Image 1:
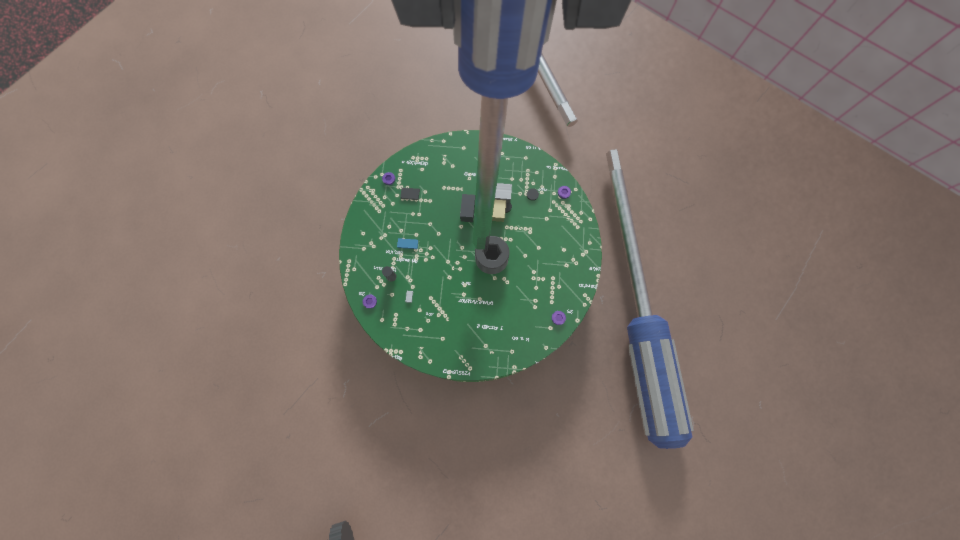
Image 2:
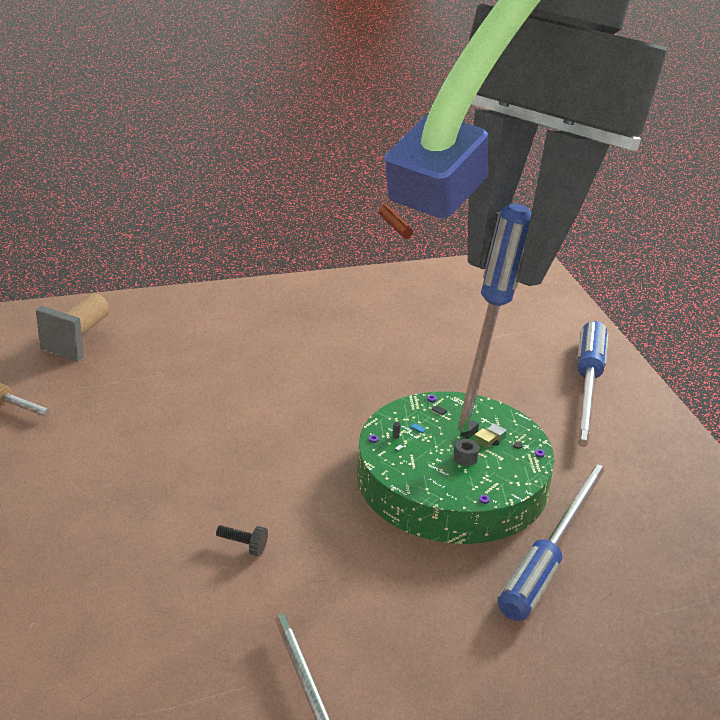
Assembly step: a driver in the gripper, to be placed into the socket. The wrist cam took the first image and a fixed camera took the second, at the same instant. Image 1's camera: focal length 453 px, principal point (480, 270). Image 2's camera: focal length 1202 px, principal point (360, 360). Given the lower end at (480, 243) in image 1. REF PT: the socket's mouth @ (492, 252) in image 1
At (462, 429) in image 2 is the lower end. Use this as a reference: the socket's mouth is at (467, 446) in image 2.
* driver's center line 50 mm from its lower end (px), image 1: (489, 156)
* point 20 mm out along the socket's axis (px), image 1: (493, 234)
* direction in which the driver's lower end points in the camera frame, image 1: [-0.04, 0.39, 0.92]
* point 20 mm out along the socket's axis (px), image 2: (470, 415)
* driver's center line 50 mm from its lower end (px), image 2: (483, 345)
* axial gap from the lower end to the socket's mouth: 8 mm
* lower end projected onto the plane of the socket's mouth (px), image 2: (460, 442)
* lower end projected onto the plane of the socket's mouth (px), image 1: (480, 250)
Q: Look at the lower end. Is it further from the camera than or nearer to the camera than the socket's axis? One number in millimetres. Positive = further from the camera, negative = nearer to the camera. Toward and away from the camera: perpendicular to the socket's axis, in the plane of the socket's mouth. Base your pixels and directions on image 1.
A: 1
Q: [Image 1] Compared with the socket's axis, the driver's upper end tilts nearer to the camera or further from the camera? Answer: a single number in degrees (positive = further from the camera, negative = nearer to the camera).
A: 8
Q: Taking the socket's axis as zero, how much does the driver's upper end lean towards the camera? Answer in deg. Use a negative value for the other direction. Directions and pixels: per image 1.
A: -8
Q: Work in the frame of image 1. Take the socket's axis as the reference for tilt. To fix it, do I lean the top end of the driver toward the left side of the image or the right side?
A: Left side
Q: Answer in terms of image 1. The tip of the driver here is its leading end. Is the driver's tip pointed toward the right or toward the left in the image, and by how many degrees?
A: Toward the left, 3°
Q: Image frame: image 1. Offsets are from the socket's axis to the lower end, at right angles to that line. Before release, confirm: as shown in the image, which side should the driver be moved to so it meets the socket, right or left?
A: Right
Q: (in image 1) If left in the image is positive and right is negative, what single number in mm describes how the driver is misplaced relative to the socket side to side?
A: +4 mm
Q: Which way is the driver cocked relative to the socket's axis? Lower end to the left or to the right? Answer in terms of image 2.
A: left
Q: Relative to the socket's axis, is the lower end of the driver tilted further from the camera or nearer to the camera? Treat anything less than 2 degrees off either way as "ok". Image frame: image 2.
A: nearer
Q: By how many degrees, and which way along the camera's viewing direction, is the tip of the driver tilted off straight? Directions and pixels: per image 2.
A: 6° toward the camera
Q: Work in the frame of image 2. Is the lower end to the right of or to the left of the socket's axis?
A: left
